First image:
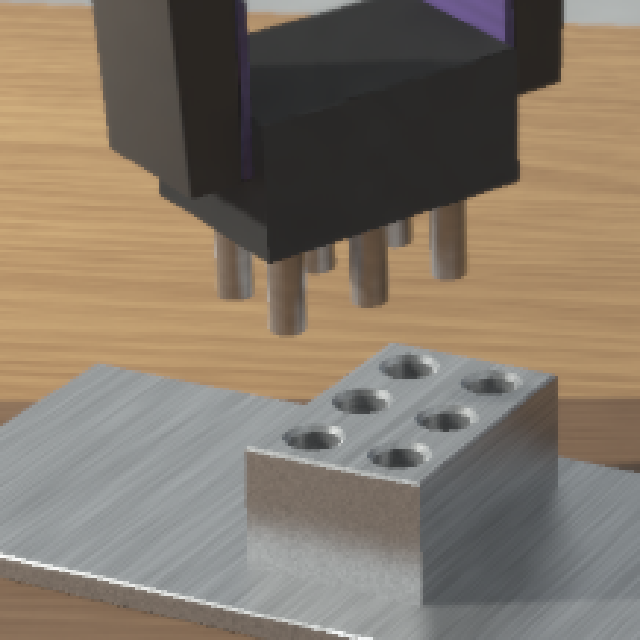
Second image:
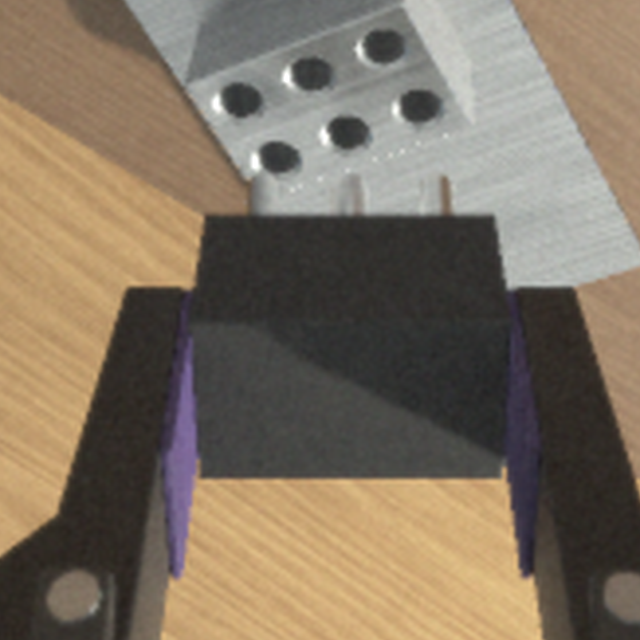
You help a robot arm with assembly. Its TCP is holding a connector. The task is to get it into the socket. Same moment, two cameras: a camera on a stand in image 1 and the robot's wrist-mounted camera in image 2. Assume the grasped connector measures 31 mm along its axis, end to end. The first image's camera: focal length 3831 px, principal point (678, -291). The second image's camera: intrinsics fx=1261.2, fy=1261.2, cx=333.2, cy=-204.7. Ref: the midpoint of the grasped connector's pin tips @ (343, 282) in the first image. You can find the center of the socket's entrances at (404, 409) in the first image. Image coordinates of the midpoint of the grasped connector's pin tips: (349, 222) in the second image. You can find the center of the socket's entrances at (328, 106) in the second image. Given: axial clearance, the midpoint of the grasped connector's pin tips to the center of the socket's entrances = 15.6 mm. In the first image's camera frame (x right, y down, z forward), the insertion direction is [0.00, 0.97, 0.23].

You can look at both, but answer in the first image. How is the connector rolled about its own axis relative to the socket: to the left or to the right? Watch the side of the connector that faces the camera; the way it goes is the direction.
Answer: left
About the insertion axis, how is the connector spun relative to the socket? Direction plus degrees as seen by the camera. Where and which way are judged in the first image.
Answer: CW 26°
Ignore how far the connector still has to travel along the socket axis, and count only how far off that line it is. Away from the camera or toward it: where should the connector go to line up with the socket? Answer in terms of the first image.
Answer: Toward it
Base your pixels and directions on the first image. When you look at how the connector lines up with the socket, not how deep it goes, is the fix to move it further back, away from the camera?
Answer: No
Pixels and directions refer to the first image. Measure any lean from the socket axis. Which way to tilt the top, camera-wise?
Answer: Away from the camera.
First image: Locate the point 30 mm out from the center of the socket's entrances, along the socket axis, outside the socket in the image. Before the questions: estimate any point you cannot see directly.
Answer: (400, 183)
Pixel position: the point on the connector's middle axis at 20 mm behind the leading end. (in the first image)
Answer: (338, 136)
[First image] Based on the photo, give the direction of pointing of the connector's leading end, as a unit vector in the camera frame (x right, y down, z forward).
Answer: [0.00, 0.95, 0.31]
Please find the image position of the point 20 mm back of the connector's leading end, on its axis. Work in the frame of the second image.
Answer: (350, 331)
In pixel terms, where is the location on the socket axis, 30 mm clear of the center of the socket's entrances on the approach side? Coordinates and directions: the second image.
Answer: (313, 258)
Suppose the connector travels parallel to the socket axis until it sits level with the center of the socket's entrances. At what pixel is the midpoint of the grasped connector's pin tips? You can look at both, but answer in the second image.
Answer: (354, 147)
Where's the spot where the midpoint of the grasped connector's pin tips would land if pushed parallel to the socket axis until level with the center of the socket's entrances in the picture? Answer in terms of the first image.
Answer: (345, 398)
